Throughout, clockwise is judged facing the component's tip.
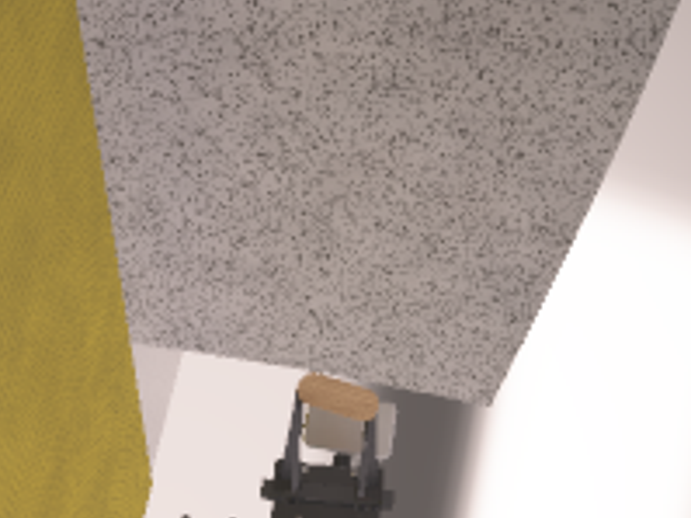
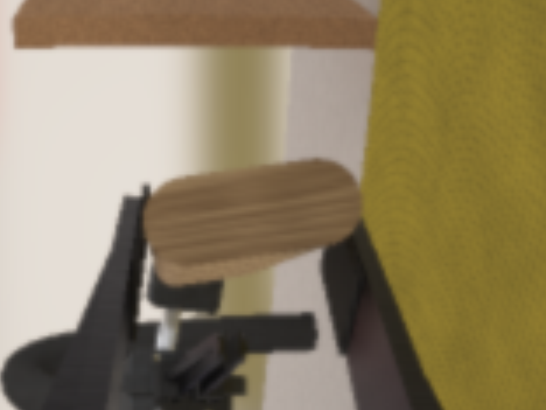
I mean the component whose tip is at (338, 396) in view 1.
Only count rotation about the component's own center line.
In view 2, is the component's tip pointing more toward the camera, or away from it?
Away
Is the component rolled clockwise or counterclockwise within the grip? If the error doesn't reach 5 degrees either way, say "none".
Clockwise
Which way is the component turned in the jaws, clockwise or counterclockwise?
Clockwise
